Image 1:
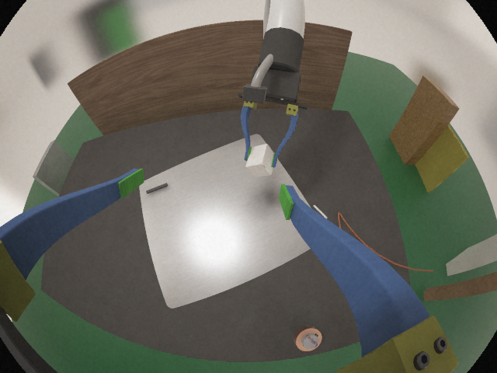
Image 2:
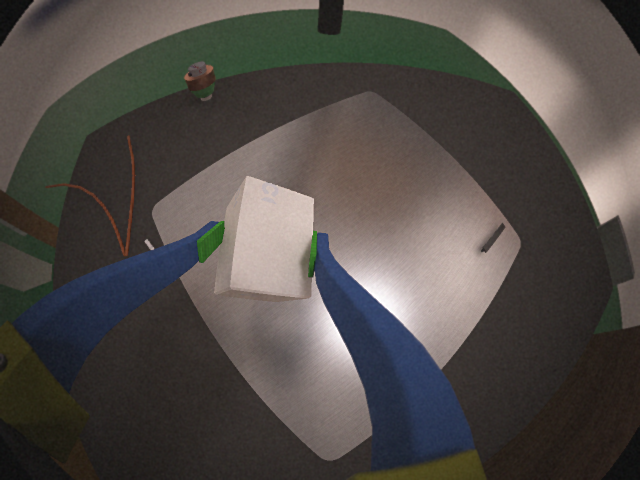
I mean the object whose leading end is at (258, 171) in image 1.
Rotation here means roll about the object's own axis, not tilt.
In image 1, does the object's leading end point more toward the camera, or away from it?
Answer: toward
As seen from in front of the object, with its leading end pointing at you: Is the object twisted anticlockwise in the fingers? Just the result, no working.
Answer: yes
